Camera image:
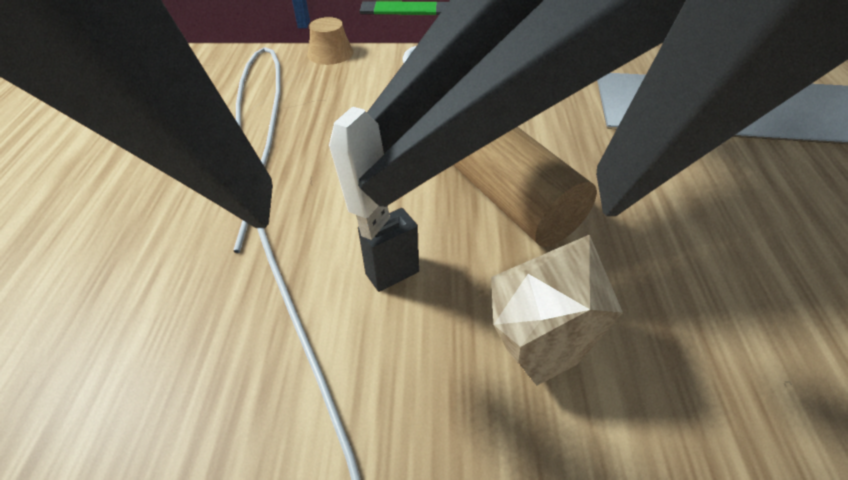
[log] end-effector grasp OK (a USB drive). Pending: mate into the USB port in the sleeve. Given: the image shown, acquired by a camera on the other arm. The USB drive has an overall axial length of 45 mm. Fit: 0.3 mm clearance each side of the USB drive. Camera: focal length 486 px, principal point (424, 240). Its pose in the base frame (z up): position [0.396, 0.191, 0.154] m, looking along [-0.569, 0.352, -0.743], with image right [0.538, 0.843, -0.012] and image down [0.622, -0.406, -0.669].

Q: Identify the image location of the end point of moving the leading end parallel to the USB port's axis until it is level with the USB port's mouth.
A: (377, 234)

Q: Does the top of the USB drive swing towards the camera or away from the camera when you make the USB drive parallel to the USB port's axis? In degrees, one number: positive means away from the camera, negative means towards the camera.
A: -1.5

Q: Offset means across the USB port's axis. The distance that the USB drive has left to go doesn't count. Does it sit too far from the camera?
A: No.

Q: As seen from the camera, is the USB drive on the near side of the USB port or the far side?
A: near

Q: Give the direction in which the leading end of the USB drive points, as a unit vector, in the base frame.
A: [0.06, 0.06, -1.00]

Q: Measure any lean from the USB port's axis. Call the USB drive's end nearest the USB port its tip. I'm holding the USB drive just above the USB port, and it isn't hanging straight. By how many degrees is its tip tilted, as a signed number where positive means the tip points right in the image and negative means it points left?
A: 4.6°

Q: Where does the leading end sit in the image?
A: (376, 227)

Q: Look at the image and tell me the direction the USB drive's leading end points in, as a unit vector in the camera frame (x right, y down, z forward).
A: [0.09, 0.68, 0.73]

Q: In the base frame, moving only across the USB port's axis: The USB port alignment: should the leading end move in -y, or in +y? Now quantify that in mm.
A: 5 mm +y

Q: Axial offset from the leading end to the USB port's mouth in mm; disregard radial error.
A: 4 mm

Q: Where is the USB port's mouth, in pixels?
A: (387, 226)

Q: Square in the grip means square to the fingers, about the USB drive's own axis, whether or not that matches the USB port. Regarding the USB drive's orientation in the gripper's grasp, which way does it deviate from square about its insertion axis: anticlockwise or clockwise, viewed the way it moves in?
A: Anticlockwise

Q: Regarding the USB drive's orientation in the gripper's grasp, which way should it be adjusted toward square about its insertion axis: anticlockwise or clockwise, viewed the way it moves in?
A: Clockwise

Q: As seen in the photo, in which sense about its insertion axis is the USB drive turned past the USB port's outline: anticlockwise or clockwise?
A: anticlockwise

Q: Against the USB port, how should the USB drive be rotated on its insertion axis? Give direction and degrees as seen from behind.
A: Clockwise 27.3°

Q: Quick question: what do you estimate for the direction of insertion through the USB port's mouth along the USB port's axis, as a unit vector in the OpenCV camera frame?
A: [0.01, 0.67, 0.74]

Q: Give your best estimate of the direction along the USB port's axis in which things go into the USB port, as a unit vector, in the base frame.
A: [0.00, 0.00, -1.00]

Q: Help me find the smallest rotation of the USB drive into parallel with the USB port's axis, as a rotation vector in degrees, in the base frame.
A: [-4, 3, 0]
